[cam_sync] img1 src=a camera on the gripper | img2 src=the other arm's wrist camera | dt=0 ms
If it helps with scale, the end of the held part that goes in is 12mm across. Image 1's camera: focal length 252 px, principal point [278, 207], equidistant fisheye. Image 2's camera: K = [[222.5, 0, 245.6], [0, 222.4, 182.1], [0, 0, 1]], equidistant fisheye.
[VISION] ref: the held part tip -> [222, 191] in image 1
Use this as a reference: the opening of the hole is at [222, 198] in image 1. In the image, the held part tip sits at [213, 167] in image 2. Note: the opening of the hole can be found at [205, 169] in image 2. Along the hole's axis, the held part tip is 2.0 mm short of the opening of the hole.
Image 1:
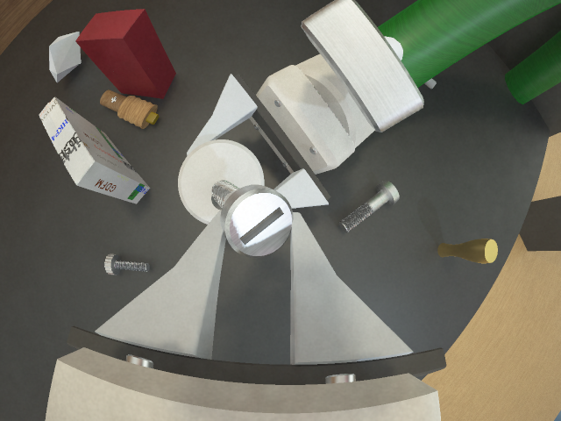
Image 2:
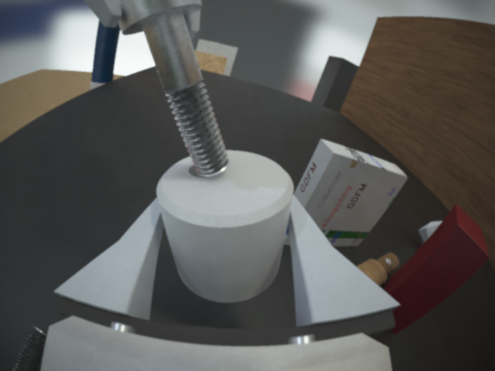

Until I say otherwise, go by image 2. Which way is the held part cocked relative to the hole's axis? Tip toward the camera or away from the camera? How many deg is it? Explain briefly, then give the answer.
If it were straight, the held part would be seen about 63° from end-on
It's seen about 60° from end-on
Its tail end leans 63 - 60 = 3° toward the camera, so its tip points away from the camera
So: Away, 3°

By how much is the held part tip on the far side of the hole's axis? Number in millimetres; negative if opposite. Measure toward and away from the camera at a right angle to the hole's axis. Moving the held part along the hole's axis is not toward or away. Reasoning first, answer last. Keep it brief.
Tip at [213, 167], hole at [205, 169]
Gap along the axis ≈ 2.0 mm
Pushed straight in, it lands at [213, 172]
Its miss has a component of 3.9 px toward the camera
Scale that way ≈ 1.34 px/mm
Offset = 3.9 / 1.34 = 2.9 mm
So: -2.9

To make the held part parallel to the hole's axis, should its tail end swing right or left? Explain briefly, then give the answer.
Tip at [213, 167]
50 mm back along its center line: [162, 19]
If it were straight, that would be at [211, 11]
The difference has a component of 48.5 px left
At about 3.62 px/mm, that's 48.5 / 3.62 = 13.4 mm
Its tail end leans asin(13.4 / 50) = 16° that way, so its tip points right
So: Right

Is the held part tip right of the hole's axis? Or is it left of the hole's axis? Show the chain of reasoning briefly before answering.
Tip at [213, 167], hole at [205, 169]
Gap along the axis ≈ 2.0 mm
Pushed straight in, it lands at [213, 172]
Its miss has a component of 8.0 px right
Scale that way ≈ 2.85 px/mm
Offset = 8.0 / 2.85 = 2.8 mm
So: Right
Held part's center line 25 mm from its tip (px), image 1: [234, 201]
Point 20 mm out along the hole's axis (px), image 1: [221, 202]
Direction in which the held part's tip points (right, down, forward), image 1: [-0.41, -0.24, 0.88]
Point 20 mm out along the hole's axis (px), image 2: [202, 113]
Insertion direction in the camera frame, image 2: [-0.03, 0.85, 0.52]
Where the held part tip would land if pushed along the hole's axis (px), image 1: [222, 190]
